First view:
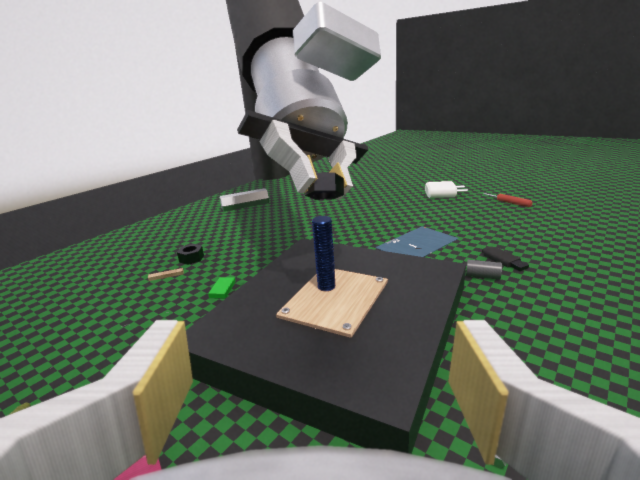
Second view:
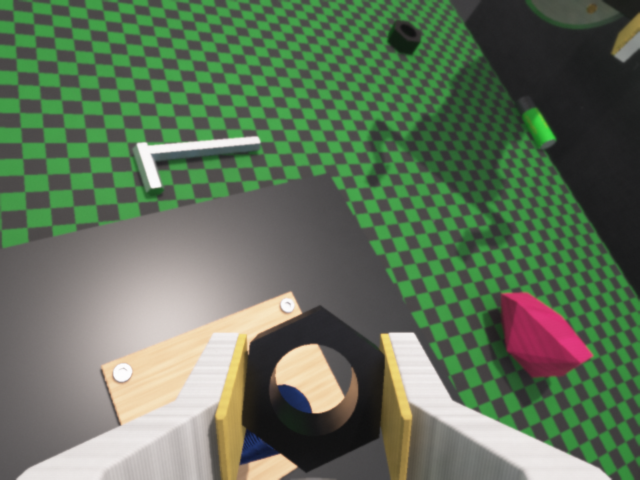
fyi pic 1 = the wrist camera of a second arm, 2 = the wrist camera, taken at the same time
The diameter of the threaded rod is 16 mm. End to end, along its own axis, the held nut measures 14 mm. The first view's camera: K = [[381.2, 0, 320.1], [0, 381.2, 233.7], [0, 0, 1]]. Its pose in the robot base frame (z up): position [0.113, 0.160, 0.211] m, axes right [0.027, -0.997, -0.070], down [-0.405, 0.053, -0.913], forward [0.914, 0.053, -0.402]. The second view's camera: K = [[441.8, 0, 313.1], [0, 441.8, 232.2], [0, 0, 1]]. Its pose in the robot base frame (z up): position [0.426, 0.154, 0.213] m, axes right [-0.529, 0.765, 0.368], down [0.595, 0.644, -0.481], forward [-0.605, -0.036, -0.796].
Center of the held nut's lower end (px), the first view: [324, 195]
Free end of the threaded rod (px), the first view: [321, 219]
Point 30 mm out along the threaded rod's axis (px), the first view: [318, 182]
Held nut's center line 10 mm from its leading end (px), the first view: [324, 182]
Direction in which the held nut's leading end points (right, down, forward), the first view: [0.02, 0.99, -0.16]
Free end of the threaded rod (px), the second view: [284, 416]
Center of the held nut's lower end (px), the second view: [313, 373]
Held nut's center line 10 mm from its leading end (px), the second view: [313, 385]
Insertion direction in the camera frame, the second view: [-0.37, 0.48, 0.80]
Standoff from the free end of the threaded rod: 21 mm
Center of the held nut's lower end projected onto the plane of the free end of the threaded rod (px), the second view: [283, 392]
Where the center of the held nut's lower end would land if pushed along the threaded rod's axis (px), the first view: [326, 221]
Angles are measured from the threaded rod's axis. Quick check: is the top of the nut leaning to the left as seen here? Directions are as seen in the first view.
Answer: No.
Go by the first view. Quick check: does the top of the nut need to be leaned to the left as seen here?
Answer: Yes.
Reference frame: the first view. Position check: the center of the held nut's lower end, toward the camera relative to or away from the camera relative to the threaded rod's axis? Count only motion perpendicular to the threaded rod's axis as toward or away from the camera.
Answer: Toward
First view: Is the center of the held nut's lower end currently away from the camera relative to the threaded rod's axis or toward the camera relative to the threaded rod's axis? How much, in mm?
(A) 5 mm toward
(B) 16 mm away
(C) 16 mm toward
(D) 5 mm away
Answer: A
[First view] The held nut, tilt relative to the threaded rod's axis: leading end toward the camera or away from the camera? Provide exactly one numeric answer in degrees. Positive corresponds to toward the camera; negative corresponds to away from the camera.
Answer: +33
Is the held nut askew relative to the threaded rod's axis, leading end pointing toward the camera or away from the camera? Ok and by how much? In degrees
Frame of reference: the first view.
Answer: Toward, 33°
